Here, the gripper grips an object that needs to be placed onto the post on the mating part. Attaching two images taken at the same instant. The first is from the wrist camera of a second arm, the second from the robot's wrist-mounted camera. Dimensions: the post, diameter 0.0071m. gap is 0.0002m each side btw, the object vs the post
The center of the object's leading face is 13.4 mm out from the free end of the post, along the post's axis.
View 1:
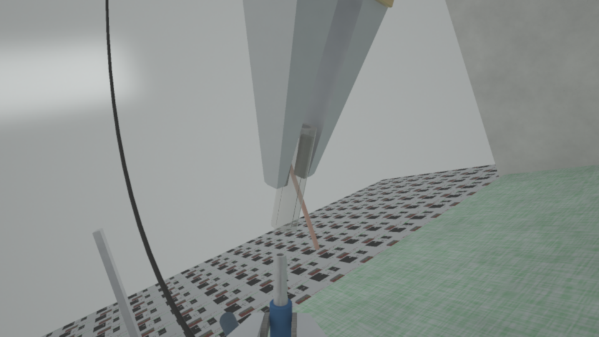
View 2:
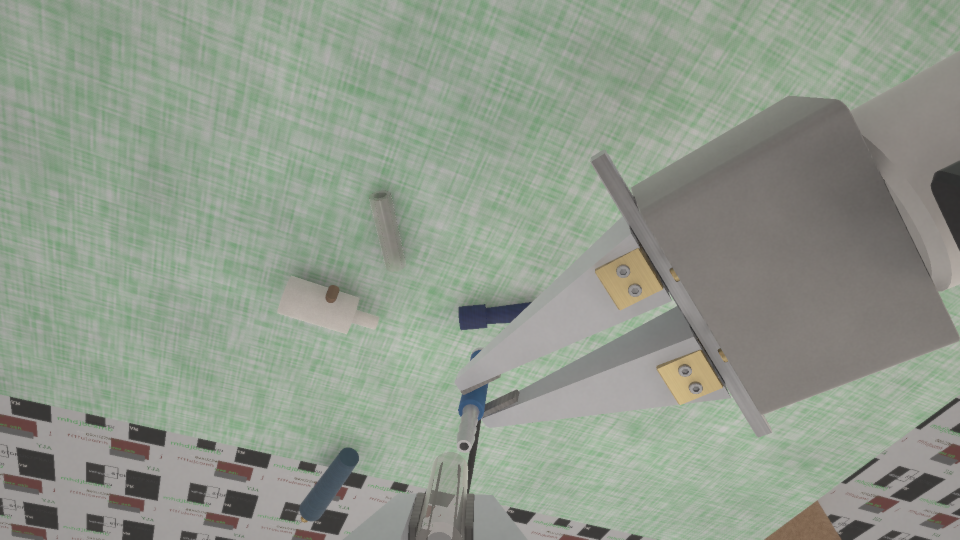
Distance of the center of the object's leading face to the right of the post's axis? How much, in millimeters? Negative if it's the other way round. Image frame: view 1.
2

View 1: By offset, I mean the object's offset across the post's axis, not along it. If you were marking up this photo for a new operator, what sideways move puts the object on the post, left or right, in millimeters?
Left, 2 mm

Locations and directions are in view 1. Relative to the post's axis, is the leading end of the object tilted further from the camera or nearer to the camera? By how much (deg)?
14° further

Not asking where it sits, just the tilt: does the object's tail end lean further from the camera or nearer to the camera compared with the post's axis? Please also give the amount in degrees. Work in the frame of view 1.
14° nearer
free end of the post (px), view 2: (464, 446)

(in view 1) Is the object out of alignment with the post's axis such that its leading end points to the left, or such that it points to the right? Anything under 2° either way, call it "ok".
left
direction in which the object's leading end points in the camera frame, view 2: [0.00, -0.01, 1.00]
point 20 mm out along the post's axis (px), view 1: (279, 213)
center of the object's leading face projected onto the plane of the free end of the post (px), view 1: (284, 252)
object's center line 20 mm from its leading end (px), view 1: (291, 186)

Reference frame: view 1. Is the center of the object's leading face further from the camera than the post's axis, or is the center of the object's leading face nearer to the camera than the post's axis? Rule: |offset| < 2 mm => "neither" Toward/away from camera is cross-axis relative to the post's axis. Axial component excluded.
further

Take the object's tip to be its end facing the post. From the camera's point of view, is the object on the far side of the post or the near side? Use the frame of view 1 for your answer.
The far side
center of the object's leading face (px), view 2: (450, 469)
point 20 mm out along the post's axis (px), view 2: (456, 483)
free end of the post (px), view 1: (280, 254)
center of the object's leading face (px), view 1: (284, 225)
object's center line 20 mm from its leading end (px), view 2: (446, 495)
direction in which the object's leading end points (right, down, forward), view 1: [-0.17, 0.92, 0.34]
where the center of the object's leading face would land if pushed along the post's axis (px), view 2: (455, 446)
